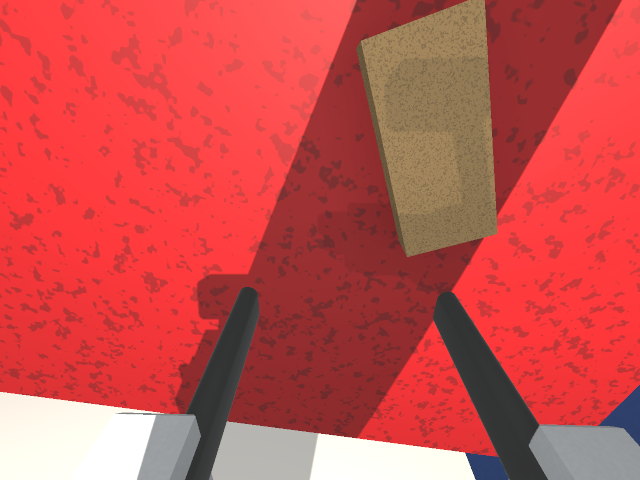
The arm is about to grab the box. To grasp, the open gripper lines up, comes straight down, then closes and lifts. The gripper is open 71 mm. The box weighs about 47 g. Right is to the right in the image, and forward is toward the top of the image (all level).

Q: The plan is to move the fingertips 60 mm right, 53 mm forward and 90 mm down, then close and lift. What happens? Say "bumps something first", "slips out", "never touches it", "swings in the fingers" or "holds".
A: bumps something first

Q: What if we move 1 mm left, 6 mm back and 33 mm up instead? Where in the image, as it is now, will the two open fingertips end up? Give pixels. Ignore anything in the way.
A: [235, 382] and [461, 388]

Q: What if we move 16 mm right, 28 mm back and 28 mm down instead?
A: [305, 311] and [438, 315]
